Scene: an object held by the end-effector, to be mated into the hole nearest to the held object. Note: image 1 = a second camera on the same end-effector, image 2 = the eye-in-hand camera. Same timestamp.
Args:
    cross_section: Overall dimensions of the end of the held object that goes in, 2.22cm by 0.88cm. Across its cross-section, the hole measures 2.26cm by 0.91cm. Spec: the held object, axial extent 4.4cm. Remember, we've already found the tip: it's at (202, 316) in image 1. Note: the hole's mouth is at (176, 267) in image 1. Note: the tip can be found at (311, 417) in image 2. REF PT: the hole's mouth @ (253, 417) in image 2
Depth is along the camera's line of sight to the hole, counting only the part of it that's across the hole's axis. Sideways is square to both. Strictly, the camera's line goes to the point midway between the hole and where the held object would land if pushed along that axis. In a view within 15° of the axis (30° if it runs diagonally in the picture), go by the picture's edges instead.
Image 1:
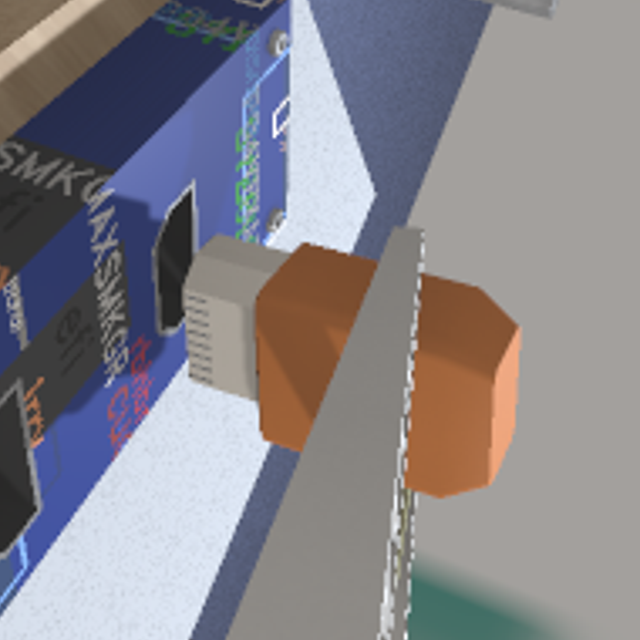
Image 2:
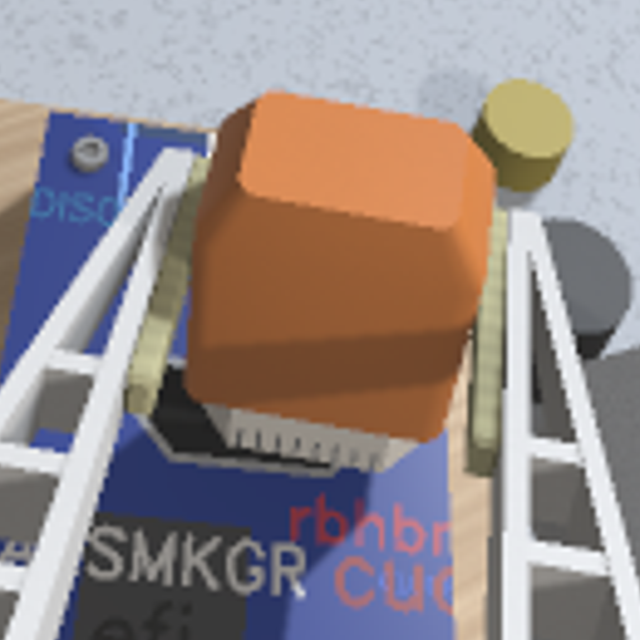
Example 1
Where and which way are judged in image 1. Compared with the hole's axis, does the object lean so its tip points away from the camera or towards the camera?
Away
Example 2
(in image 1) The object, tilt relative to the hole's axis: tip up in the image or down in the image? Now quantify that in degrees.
3.6° down
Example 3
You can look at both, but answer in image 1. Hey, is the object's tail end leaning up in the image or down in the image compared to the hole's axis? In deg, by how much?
3.6° up
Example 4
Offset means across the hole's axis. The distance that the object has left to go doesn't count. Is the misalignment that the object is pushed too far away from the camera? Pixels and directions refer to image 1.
Yes
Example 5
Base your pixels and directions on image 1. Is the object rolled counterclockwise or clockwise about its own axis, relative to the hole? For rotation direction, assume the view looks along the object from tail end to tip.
Clockwise
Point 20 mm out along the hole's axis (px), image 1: (305, 314)
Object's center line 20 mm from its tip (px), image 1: (331, 354)
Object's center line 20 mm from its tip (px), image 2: (329, 312)
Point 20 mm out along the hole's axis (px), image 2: (291, 313)
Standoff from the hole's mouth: 5.3 mm
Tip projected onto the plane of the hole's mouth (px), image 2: (301, 442)
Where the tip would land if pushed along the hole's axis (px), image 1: (169, 303)
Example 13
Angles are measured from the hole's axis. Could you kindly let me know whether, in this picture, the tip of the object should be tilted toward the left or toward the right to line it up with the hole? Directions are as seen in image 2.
The tip should be tilted toward the left.
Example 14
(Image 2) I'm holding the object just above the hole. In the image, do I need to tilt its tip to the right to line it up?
No
